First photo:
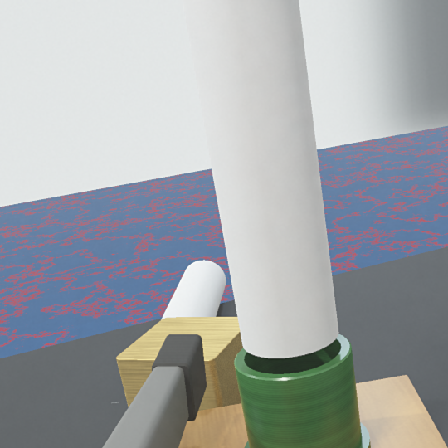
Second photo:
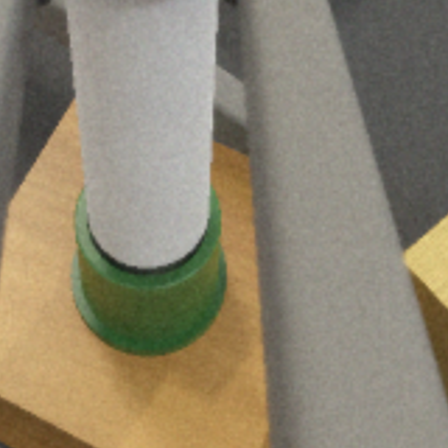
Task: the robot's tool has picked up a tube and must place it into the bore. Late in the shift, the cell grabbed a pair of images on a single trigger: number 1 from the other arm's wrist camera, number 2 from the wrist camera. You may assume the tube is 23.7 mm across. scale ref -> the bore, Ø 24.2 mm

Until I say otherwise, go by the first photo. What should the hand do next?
It's lined up and straight, so slide it straight in.
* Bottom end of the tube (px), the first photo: [290, 336]
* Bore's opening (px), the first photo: [292, 351]
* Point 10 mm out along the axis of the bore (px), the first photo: [287, 314]
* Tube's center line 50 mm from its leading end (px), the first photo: [260, 129]
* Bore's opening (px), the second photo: [147, 217]
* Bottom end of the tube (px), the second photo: [148, 209]
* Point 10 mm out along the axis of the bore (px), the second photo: [147, 194]
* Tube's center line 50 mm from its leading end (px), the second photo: [144, 78]
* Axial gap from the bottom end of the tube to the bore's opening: 3.9 mm
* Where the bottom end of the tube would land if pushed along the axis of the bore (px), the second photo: [148, 217]
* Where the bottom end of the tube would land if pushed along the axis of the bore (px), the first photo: [292, 351]
